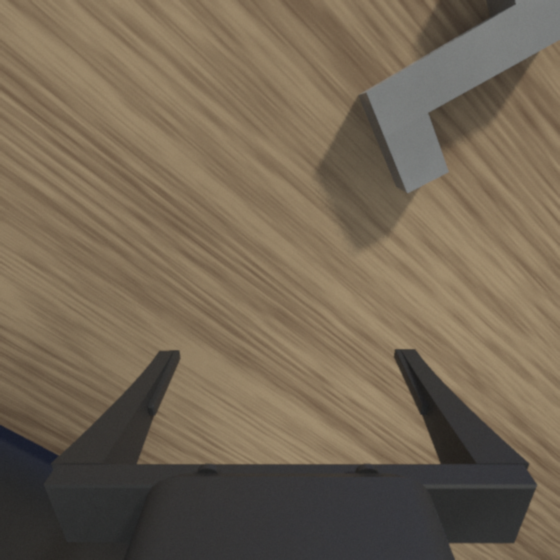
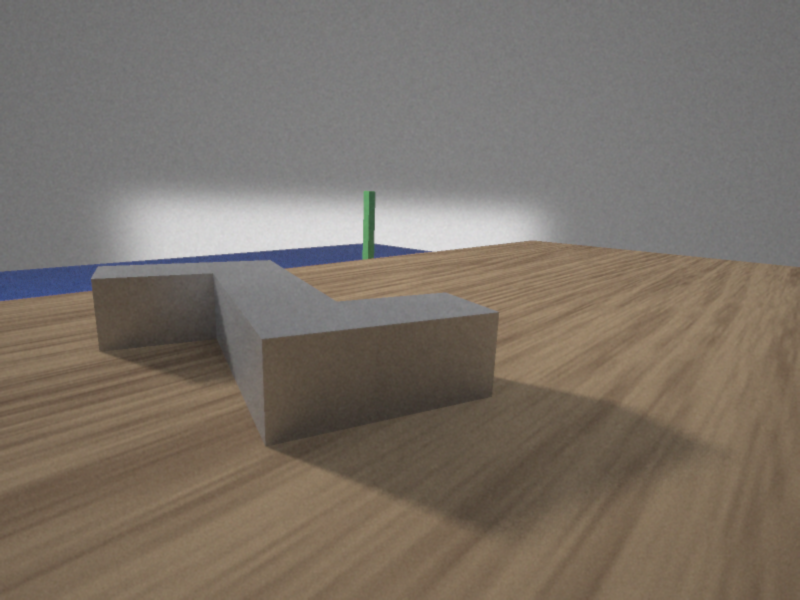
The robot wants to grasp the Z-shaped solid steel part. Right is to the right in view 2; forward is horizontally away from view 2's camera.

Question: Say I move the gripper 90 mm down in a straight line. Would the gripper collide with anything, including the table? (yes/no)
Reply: no
